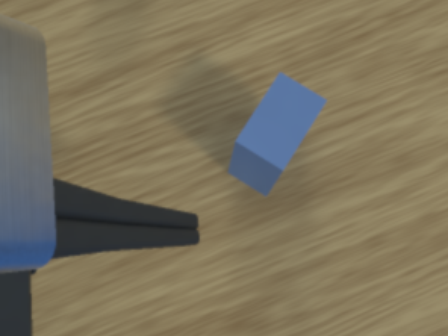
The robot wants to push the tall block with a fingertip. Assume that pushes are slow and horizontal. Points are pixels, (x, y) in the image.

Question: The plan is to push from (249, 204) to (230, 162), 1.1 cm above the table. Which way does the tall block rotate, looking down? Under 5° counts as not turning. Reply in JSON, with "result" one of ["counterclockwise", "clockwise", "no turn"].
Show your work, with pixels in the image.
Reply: In the image, it goes mostly up.
The center of mass is at (272, 140). Projected to the push's height, it's at (266, 152).
The push's line passes left of the center of mass.
Pushing up, left of the center of mass, turns it clockwise.
Answer: {"result": "clockwise"}
